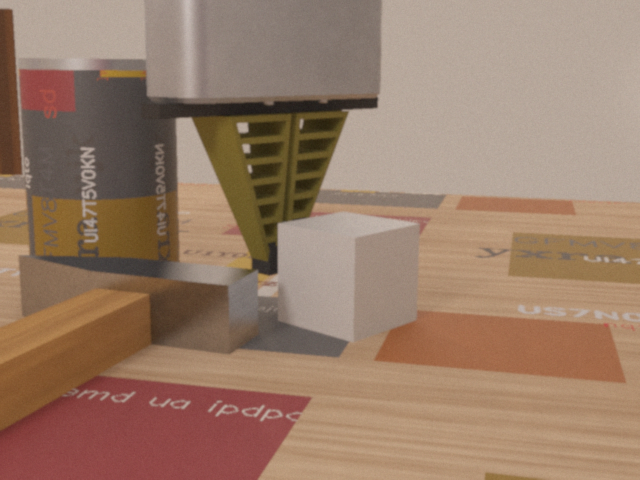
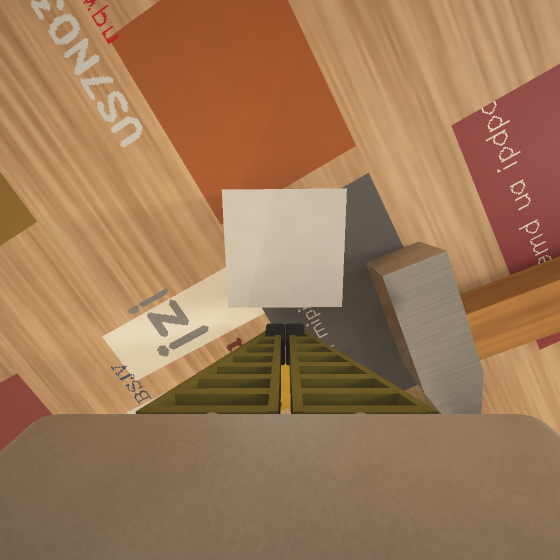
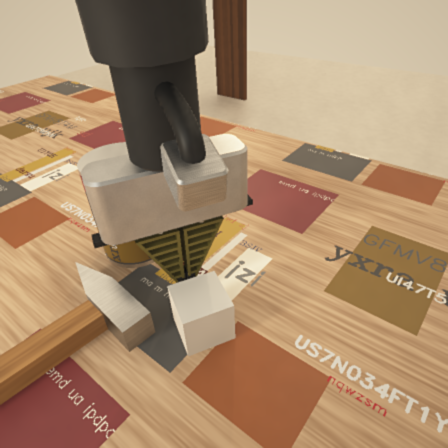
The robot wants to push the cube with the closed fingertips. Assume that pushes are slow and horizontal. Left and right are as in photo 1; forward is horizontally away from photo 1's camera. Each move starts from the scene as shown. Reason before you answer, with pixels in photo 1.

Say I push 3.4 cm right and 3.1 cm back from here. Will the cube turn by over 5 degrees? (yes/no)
Center of mass: [348, 272]
Path: [273, 270] to [347, 288]
The line of the push goes through the center of mass.
That leaves almost no lever to turn it.
Answer: no

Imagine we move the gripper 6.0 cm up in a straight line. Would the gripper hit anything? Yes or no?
Path of the gripper's tip: [273, 270] to [273, 141]
Height above the table: 1.4 cm to 7.4 cm
Nothing is in the way.
Answer: No

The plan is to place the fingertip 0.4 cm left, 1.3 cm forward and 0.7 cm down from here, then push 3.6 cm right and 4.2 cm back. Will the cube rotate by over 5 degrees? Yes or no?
Center of mass: [348, 272]
Path: [266, 277] to [343, 302]
Looking along the push, its line passes 0.1 cm right of the center of mass.
That leaves almost no lever to turn it.
Answer: No

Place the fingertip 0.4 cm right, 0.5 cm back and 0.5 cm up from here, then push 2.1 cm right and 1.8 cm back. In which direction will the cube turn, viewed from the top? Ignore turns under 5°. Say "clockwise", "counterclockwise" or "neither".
Center of mass: [348, 272]
Path: [280, 263] to [328, 273]
The line of the push goes through the center of mass.
That leaves almost no lever to turn it.
Answer: neither

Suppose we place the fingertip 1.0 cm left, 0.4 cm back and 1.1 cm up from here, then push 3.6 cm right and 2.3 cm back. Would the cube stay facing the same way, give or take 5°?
Center of mass: [348, 272]
Path: [251, 248] to [330, 259]
The line of the push goes through the center of mass.
That leaves almost no lever to turn it.
Answer: Yes.

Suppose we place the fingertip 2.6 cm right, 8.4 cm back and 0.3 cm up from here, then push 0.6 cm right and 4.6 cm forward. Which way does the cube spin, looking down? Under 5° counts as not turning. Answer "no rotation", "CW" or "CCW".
Center of mass: [348, 272]
Path: [332, 317] to [346, 286]
The line of the push goes through the center of mass.
The fingertip meets that side 34° from head-on, so it slides along it, and the force ends up right of the center of mass.
That turns it counterclockwise.
Answer: CCW

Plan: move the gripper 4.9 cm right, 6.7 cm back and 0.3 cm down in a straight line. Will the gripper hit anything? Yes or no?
Path of the gripper's tip: [273, 270] to [391, 320]
Height above the table: 1.4 cm to 1.1 cm
After 1.8 cm, a finger hits the cube at [334, 213].
Answer: Yes
